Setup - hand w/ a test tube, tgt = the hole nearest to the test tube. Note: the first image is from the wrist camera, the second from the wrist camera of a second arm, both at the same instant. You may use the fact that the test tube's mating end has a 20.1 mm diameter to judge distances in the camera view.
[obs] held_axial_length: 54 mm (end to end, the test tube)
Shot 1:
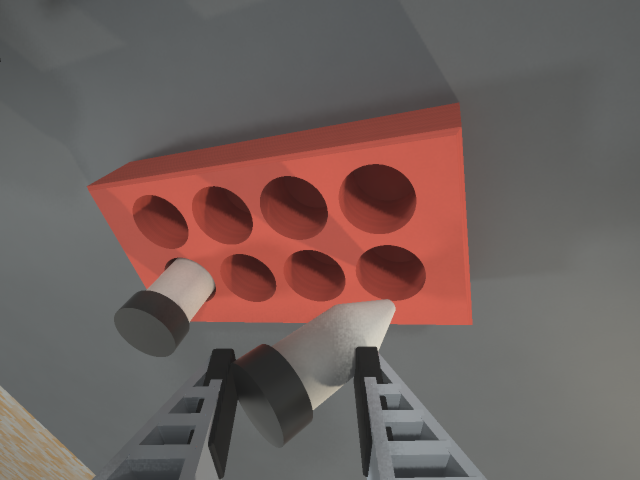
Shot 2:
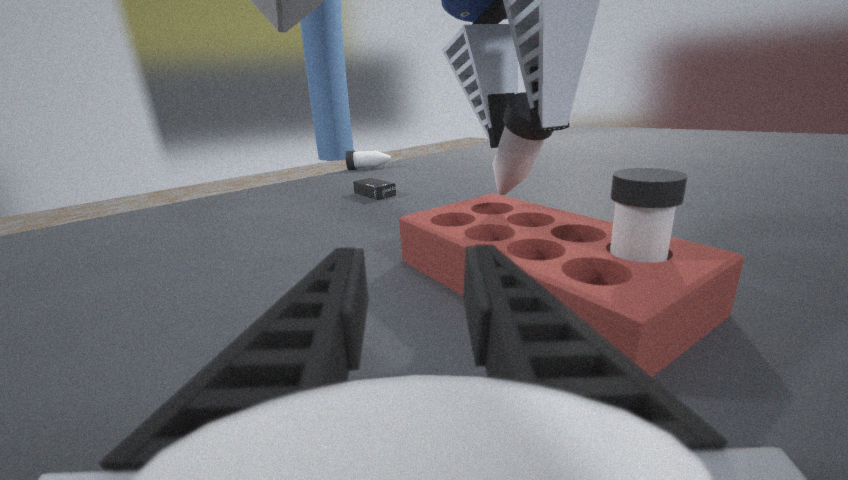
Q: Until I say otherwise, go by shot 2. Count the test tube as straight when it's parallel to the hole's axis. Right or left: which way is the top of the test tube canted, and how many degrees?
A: Right, 15 degrees
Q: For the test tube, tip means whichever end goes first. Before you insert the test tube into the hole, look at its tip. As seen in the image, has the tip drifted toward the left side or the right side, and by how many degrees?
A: The left side, 15 degrees
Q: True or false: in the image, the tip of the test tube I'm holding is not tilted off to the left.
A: False
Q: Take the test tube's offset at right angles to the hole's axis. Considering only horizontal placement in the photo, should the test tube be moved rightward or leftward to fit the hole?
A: It should be moved leftward.
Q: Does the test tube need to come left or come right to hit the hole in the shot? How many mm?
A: Left, 5.3 mm
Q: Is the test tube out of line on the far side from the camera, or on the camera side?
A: On the far side from the camera, 4.8 mm.
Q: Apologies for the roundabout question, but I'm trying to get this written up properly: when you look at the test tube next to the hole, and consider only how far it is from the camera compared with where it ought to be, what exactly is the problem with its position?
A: It's too far from the camera
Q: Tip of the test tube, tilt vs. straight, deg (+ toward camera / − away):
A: -29°
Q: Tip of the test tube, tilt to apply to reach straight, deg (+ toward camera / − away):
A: 29°
